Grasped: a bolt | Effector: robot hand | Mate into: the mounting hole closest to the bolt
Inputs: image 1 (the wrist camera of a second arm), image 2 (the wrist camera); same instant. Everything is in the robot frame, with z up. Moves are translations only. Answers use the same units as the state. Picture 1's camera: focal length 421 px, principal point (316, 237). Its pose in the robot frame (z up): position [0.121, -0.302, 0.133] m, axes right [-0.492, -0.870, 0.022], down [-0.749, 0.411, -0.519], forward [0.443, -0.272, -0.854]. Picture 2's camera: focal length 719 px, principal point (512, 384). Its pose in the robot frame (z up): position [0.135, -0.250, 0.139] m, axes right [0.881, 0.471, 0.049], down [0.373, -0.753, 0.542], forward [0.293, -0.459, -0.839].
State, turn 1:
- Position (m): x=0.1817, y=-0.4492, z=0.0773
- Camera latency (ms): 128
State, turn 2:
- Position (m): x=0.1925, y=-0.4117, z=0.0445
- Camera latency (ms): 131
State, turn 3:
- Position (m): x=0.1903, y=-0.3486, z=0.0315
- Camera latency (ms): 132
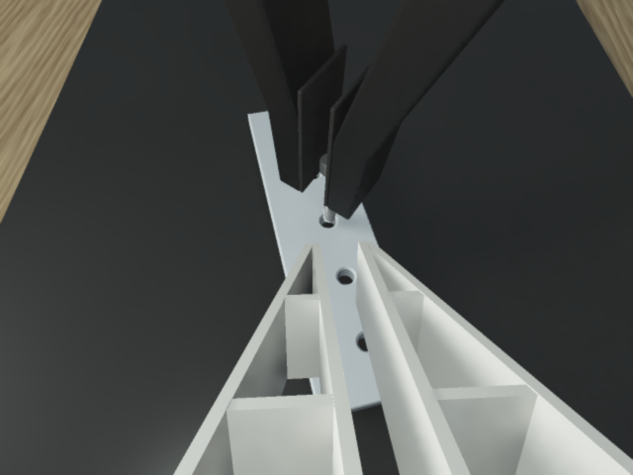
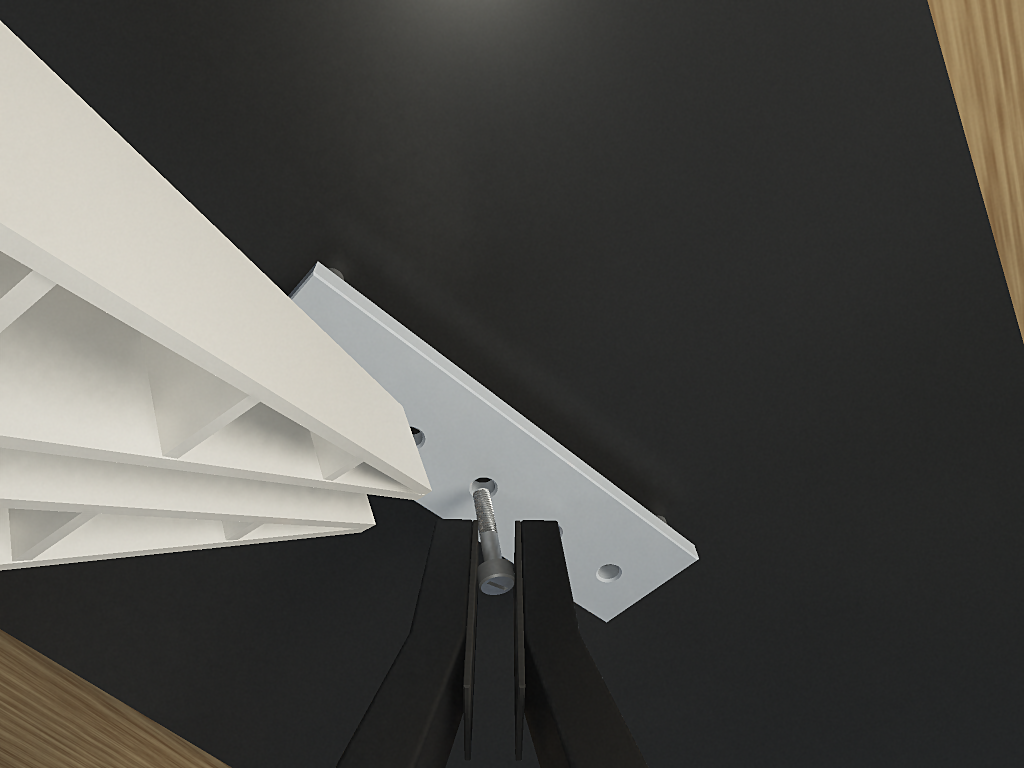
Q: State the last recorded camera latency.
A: 132 ms
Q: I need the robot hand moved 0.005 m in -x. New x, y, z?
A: x=0.1853, y=-0.3486, z=0.0315
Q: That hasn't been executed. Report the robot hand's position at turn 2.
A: x=0.1925, y=-0.4117, z=0.0445
